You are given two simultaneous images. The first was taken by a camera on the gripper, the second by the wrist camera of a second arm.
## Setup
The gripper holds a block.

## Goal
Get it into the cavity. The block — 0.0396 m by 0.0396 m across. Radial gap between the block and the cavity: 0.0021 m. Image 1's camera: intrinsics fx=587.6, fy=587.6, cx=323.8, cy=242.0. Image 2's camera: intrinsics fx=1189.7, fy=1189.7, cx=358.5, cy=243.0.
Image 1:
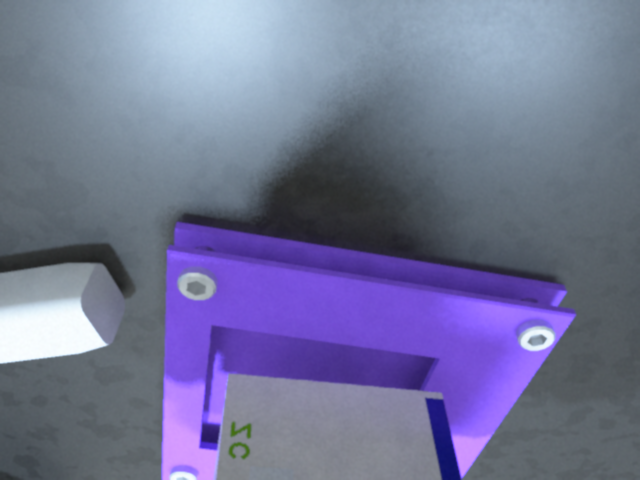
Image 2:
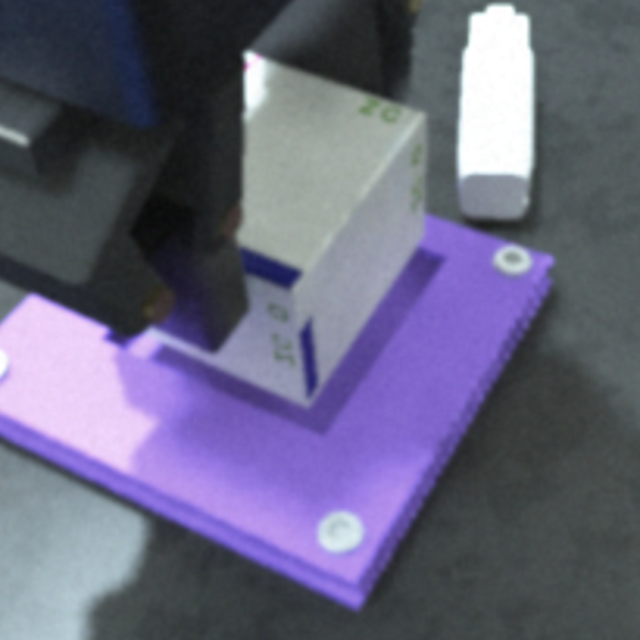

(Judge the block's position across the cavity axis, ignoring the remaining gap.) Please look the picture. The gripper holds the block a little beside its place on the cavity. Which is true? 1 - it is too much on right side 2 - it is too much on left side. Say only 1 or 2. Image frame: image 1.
1
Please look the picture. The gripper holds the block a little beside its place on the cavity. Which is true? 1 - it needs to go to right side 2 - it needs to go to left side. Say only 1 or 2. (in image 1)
2
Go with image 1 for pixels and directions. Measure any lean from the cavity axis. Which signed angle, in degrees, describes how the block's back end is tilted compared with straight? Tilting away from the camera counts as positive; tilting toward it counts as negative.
-2°
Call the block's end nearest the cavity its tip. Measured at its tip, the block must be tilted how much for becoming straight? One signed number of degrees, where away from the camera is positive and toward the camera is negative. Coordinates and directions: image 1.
-2°
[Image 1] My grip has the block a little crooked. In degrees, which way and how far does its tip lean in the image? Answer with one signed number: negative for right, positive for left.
4°
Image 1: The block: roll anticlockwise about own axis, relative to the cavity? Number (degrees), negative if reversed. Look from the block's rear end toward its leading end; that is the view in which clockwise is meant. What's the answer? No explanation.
0
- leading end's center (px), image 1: (317, 441)
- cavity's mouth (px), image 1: (308, 407)
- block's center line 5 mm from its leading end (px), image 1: (318, 464)
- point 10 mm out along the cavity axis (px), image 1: (305, 451)
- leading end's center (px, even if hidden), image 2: (266, 276)
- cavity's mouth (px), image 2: (278, 297)
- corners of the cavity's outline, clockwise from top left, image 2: (241, 183), (447, 256), (324, 436), (100, 339)
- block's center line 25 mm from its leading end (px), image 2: (250, 171)
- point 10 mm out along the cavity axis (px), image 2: (272, 256)
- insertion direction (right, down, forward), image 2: [0.04, 0.71, 0.70]
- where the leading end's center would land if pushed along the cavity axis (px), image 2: (270, 306)
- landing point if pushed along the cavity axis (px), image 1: (319, 409)
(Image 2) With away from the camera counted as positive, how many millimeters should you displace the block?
2 mm
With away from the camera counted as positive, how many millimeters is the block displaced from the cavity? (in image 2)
-2 mm
